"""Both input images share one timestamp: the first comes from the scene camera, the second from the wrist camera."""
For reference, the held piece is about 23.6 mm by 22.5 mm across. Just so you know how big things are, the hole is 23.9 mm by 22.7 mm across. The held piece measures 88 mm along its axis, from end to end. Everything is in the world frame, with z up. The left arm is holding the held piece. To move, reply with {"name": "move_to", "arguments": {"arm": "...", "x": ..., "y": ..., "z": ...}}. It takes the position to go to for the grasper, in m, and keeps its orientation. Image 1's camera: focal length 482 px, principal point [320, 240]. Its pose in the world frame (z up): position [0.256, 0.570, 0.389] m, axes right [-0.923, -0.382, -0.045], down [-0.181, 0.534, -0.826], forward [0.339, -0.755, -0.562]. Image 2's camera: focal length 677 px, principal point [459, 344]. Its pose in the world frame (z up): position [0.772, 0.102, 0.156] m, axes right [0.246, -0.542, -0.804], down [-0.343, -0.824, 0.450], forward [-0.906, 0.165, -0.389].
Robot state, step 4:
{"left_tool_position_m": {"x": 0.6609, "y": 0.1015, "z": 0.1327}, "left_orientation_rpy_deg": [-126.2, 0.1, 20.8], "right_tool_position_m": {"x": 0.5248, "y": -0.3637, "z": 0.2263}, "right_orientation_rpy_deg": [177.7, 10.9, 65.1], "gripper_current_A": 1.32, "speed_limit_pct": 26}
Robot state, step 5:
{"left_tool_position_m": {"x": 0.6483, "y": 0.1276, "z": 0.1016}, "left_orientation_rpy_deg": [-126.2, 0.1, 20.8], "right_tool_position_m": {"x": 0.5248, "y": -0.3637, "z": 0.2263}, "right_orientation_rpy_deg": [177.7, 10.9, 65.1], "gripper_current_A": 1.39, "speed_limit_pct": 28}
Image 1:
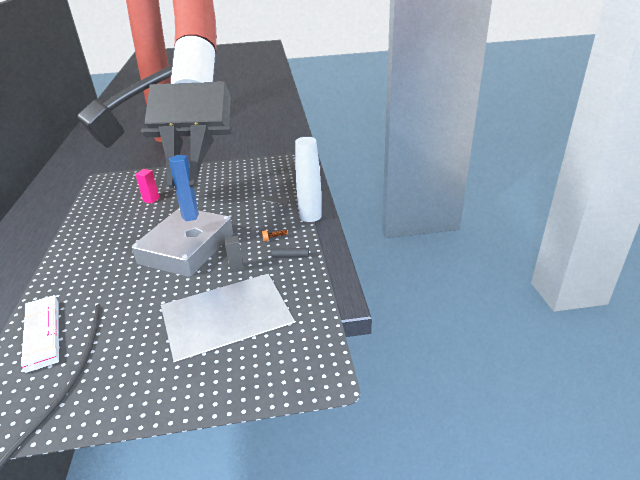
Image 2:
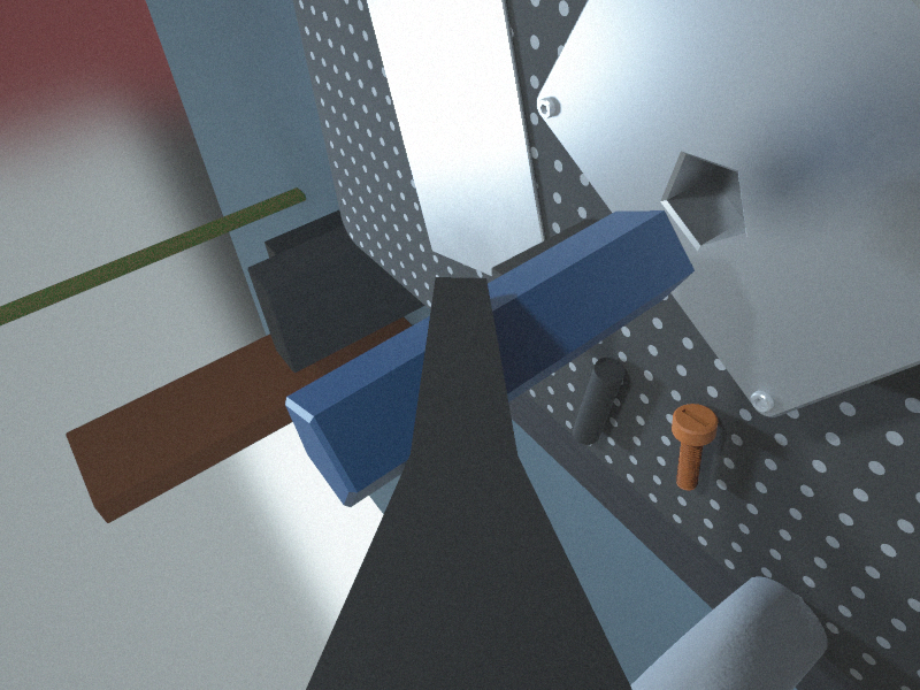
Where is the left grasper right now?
{"x": 0.6483, "y": 0.1276, "z": 0.1016}
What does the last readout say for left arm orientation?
[-126.2, 0.1, 20.8]
